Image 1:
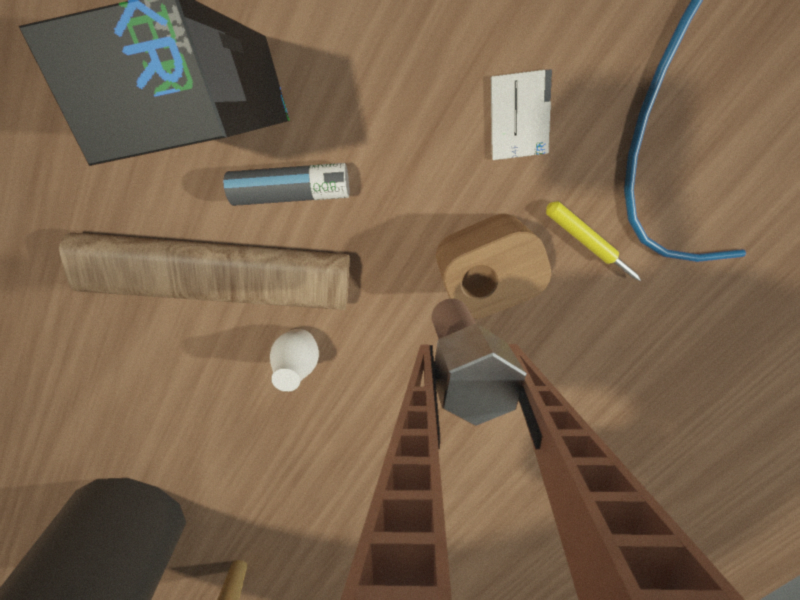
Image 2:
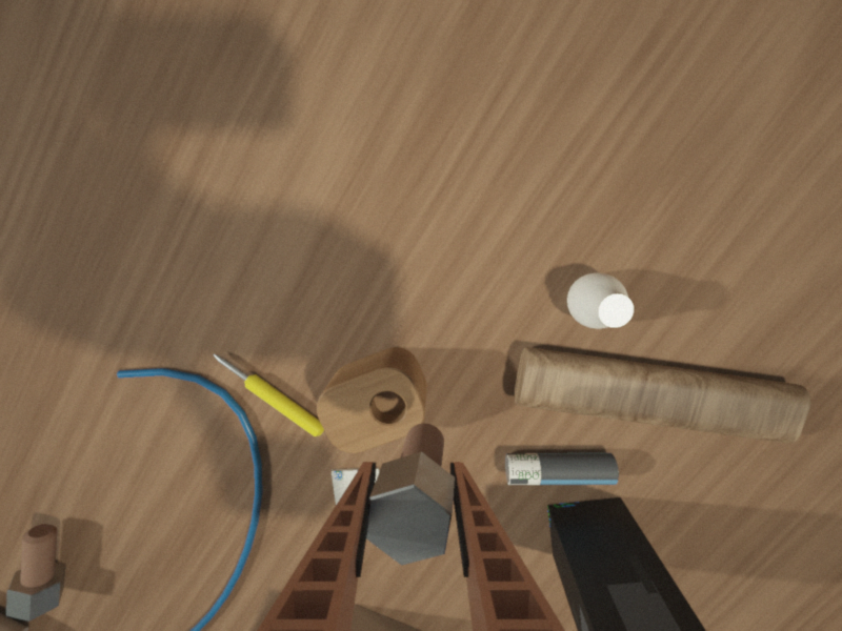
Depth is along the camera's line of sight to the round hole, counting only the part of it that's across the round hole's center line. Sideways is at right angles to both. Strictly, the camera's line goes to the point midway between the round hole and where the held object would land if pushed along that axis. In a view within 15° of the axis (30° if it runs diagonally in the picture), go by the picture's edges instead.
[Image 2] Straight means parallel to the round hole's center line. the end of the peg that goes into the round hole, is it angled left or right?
right
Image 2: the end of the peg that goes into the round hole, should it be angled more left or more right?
left
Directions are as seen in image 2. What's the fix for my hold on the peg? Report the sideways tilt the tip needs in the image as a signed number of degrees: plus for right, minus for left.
-4°
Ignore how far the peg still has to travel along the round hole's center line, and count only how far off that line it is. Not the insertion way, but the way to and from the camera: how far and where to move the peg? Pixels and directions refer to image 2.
3.1 mm farther from the camera
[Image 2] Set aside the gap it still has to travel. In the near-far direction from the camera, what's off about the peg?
It's too near the camera.
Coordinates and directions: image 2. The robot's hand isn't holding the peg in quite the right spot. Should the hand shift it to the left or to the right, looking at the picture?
It should shift it to the left.
